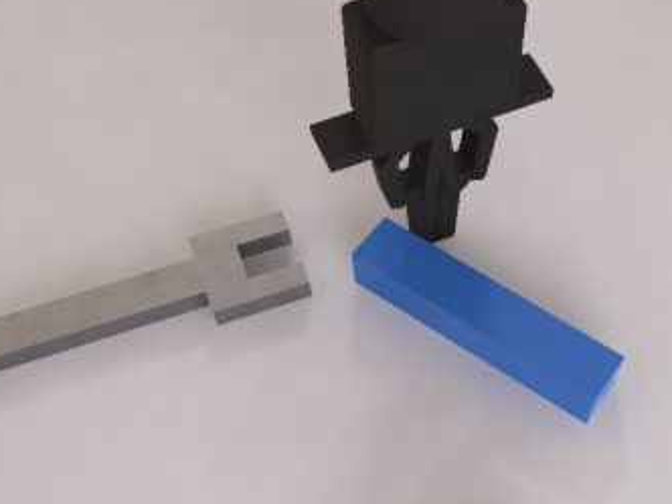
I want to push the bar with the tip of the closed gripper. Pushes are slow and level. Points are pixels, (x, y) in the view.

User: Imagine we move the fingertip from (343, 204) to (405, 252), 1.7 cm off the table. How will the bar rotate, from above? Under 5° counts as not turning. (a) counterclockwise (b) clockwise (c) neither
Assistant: c
